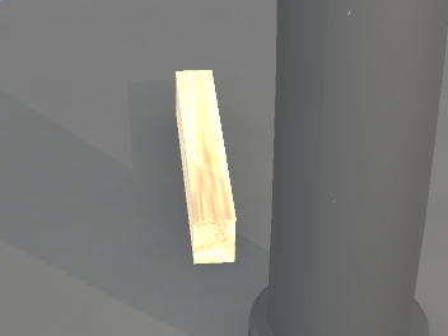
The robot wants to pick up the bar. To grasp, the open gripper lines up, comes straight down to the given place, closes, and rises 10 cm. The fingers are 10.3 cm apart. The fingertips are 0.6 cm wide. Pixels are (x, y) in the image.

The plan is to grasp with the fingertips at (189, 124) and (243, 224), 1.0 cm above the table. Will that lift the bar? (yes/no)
no
